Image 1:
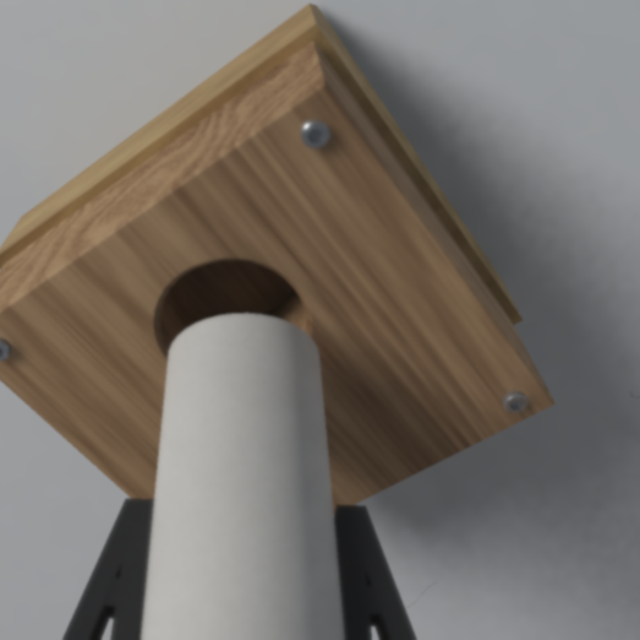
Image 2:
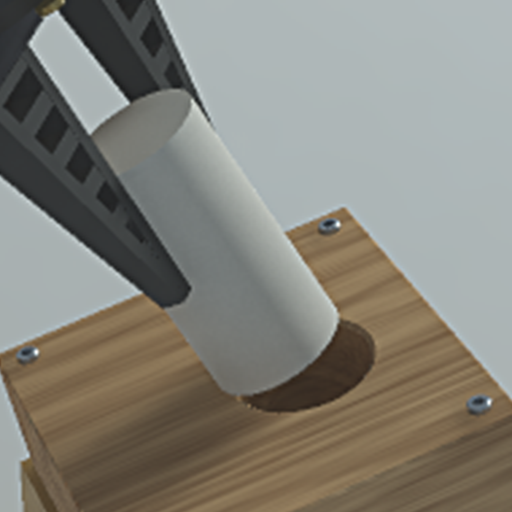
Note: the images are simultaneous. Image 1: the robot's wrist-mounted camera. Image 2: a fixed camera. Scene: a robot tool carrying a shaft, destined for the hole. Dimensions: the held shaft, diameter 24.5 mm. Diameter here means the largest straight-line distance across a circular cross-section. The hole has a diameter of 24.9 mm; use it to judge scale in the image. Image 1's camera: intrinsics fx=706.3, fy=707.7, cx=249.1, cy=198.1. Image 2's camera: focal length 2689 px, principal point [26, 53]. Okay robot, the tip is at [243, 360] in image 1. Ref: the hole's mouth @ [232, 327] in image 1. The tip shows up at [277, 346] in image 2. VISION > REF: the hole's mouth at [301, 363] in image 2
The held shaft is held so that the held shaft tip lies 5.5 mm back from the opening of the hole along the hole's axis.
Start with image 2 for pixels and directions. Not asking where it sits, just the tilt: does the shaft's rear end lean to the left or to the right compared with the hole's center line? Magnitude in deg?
16° left
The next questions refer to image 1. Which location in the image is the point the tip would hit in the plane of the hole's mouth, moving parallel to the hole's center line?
[244, 340]
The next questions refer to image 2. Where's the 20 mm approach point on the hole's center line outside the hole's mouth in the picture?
[274, 273]
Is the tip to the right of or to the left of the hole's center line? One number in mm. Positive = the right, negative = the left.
-3.2
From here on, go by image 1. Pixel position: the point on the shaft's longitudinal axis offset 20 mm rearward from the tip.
[243, 479]
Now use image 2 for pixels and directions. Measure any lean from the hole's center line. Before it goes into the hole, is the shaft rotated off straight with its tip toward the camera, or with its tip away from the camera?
It's rotated with its tip toward the camera.
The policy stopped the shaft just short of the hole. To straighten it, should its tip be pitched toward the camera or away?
Its tip should be pitched away from the camera.
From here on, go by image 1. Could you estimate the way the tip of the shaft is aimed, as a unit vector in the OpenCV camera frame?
[0.00, -0.68, 0.74]
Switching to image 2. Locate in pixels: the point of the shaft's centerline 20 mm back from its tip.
[217, 261]
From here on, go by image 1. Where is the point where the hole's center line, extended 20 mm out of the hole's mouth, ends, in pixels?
[227, 410]
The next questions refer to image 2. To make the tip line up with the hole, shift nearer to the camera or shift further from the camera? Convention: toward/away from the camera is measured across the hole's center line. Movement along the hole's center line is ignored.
further
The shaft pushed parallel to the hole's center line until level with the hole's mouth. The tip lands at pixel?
[284, 371]
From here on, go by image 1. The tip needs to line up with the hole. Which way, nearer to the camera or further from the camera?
nearer
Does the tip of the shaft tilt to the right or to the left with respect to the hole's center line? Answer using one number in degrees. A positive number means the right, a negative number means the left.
-2
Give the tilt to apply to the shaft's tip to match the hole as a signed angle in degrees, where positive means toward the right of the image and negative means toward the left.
+2°
